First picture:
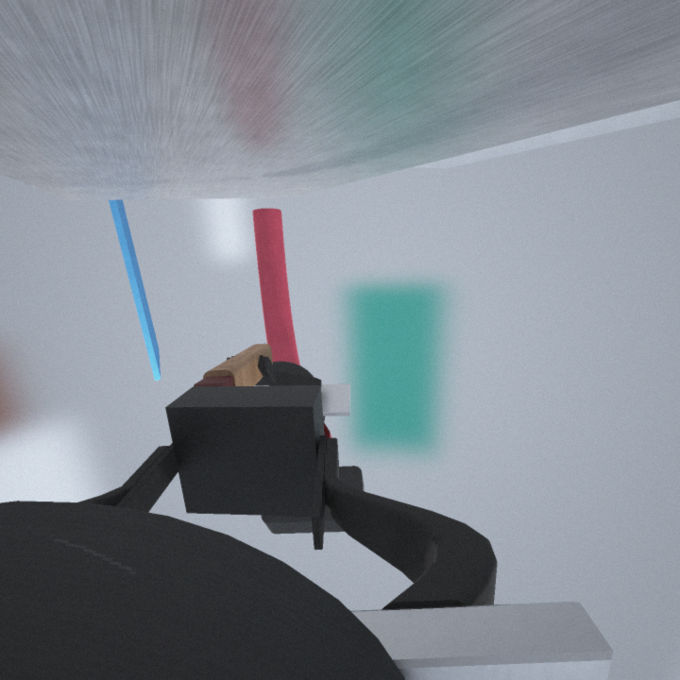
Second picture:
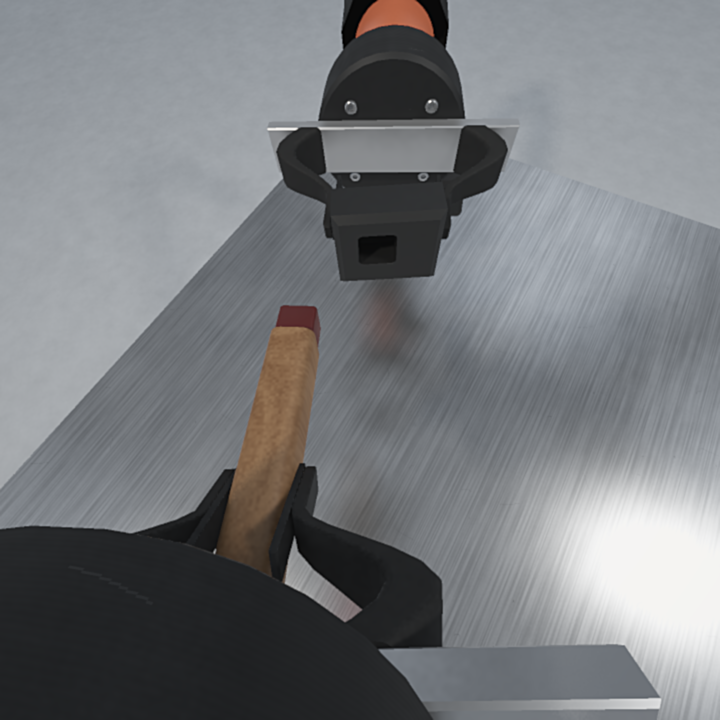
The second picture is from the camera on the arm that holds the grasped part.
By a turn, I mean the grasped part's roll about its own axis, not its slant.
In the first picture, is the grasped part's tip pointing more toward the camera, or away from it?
Toward
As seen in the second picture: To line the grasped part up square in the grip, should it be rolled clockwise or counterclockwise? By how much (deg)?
Counterclockwise, 1°
